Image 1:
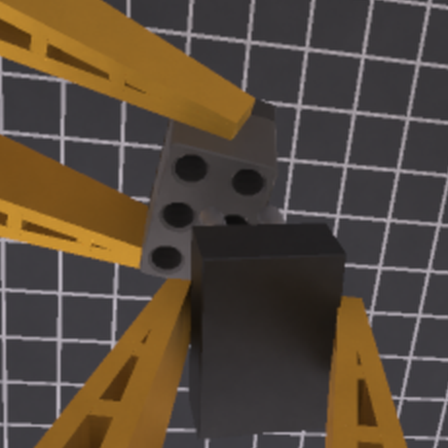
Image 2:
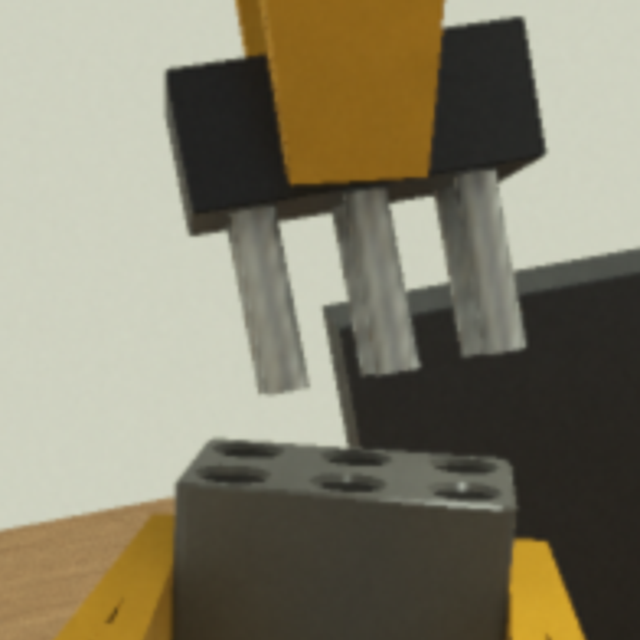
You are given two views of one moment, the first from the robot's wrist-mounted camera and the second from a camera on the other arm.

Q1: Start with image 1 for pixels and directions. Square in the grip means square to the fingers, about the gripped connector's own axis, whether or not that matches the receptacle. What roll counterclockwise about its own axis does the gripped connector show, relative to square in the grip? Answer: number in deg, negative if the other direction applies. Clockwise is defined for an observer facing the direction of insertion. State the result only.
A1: 1
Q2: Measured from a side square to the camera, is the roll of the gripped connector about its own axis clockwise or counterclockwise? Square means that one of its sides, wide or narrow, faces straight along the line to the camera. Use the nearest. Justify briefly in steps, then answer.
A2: Across its leading end, its midline runs from (201, 270) to (273, 268)
Square to the camera, that would run from (203, 282) to (271, 256)
So it's rolled about 22° clockwise
So: Clockwise
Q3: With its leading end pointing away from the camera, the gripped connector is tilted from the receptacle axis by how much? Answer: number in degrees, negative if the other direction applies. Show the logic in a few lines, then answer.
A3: Leading end at (238, 269)
30 mm back along its center line: (266, 340)
If it were straight, that would be at (236, 369)
The difference has a component of 25.6 px towards the camera
At about 3.94 px/mm, that's 25.6 / 3.94 = 6.5 mm
Its rear end leans asin(6.5 / 30) = 13° that way, so its leading end points away from the camera
So: 13
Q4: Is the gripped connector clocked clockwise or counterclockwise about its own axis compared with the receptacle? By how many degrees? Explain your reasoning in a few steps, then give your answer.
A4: Across its leading end, its midline runs from (201, 270) to (273, 268)
Matched to the receptacle, that would run from (202, 264) to (272, 274)
So it's rolled about 12° counterclockwise
So: 12 degrees counterclockwise
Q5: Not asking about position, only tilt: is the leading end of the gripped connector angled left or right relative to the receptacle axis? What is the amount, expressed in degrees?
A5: 10 degrees left
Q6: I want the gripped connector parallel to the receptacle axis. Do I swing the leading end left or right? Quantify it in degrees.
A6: 10 degrees right
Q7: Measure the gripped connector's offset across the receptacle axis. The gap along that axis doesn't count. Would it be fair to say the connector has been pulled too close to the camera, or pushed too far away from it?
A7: pushed
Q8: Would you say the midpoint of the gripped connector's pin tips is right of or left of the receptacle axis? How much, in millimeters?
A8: 7.1 mm right
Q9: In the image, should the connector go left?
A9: Yes
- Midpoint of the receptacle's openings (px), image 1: (206, 223)
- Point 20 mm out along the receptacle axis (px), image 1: (202, 282)
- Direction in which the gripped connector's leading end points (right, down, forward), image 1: [-0.28, -0.46, 0.84]
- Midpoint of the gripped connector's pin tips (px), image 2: (389, 371)
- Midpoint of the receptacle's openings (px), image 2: (352, 469)
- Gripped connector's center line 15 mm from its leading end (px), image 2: (364, 236)
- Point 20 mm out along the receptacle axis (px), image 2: (363, 282)
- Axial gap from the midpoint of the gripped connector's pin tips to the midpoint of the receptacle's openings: 9.6 mm
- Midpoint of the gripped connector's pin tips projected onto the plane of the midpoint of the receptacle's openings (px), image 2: (384, 456)
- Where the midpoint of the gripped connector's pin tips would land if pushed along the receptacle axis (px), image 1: (238, 242)
